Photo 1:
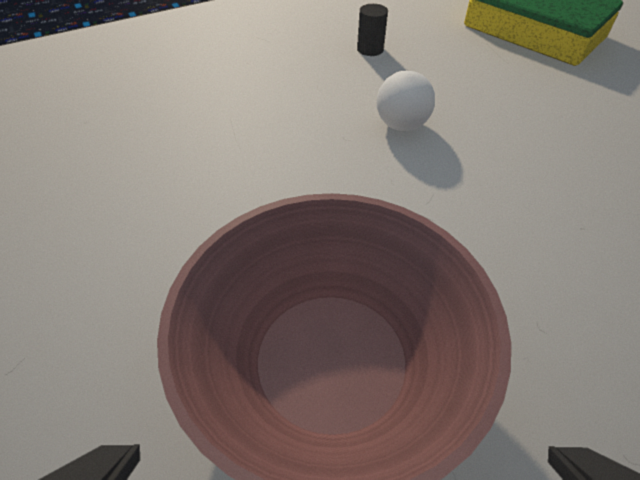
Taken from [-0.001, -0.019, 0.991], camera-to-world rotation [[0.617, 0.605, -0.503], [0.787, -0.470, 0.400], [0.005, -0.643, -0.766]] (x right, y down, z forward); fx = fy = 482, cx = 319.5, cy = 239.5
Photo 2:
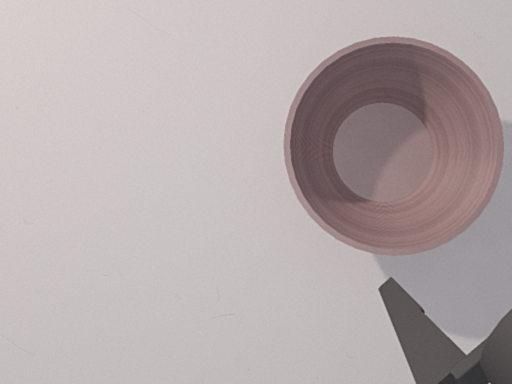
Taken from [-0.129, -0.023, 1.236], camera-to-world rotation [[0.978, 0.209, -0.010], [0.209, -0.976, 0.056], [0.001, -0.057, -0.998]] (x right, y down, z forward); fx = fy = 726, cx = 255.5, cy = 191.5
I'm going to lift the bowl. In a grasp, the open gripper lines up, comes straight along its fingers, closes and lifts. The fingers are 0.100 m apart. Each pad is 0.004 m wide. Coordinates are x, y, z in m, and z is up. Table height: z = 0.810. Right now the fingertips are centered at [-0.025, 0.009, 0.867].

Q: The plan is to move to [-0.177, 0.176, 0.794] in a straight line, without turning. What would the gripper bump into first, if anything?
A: The bowl
